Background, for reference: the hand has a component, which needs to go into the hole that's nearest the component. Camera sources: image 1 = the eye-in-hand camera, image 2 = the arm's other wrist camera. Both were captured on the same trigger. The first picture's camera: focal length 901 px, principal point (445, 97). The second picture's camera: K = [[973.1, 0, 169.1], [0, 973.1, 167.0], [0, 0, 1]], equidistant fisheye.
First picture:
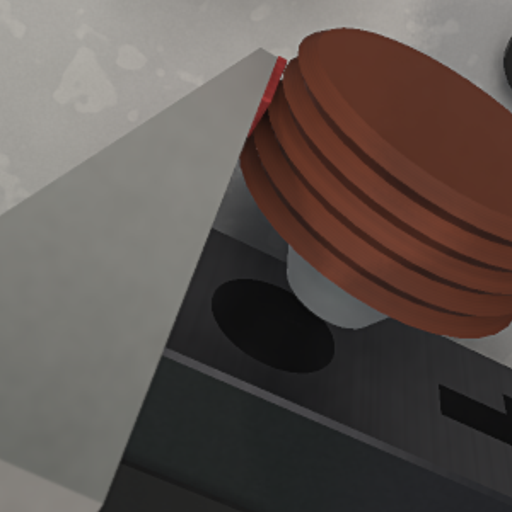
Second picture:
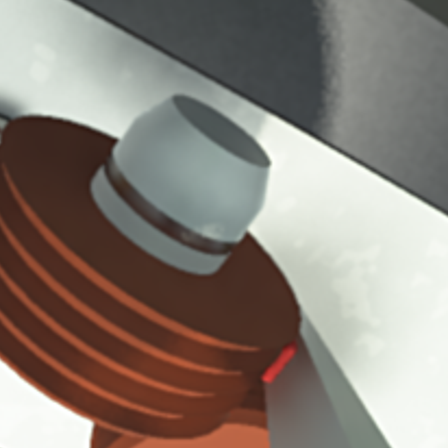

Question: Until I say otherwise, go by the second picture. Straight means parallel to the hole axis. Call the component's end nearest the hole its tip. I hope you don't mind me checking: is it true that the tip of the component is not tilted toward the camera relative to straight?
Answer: Yes
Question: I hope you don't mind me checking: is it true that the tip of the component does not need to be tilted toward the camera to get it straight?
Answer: No
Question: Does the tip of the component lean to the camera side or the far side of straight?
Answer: It leans to the far side, by 4°.
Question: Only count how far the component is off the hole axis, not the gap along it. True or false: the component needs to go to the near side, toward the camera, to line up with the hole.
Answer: False
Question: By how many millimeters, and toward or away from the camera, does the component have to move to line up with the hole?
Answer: 1.9 mm away from the camera.
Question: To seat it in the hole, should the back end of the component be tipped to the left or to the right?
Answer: right
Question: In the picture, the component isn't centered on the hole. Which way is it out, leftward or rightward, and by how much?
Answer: Leftward, 5.3 mm
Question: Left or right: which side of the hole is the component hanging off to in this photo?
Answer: left
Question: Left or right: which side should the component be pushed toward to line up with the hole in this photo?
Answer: right
